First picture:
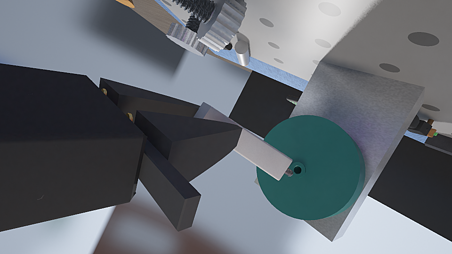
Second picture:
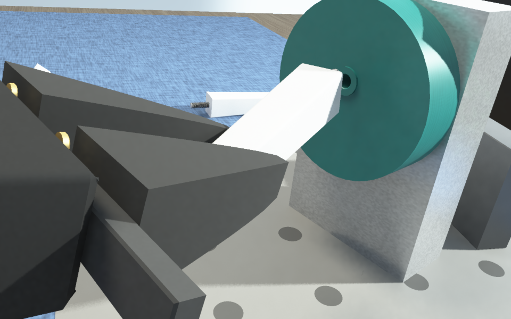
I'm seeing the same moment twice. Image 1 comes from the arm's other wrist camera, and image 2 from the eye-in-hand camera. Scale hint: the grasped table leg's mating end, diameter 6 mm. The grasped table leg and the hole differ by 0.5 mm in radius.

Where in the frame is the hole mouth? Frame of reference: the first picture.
(297, 169)
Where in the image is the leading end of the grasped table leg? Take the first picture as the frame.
(290, 173)
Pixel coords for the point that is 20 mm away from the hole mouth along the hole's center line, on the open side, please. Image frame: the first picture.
(288, 167)
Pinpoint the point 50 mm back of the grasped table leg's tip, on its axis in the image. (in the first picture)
(253, 148)
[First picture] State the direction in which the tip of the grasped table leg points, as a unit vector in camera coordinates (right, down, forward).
[0.71, 0.48, 0.51]
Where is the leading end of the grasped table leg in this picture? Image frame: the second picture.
(335, 74)
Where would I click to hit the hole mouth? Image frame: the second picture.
(344, 81)
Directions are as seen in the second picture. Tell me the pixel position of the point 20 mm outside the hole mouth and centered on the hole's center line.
(317, 86)
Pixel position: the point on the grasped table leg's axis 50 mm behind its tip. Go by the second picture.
(286, 118)
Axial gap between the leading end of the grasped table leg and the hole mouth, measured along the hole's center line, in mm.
9 mm
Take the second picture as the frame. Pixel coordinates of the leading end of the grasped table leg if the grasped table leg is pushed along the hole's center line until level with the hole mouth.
(347, 72)
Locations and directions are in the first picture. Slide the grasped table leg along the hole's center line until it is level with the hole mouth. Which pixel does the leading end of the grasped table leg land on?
(294, 174)
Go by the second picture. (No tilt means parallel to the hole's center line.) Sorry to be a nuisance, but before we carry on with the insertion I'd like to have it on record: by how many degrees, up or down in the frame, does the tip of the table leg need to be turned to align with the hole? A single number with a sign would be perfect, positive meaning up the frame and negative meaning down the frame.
-16°
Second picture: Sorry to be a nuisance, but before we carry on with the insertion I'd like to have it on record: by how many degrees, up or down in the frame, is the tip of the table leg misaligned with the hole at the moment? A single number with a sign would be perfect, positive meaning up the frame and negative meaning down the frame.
+16°
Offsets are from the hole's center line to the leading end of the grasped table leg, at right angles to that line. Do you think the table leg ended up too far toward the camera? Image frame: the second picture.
Yes
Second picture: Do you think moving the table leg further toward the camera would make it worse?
Yes
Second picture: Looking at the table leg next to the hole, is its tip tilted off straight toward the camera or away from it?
Its tip is tilted off away from the camera.
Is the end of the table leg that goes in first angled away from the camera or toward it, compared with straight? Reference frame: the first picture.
toward
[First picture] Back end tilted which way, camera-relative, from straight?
Away from the camera.
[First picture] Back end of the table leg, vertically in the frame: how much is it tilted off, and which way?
15°, up
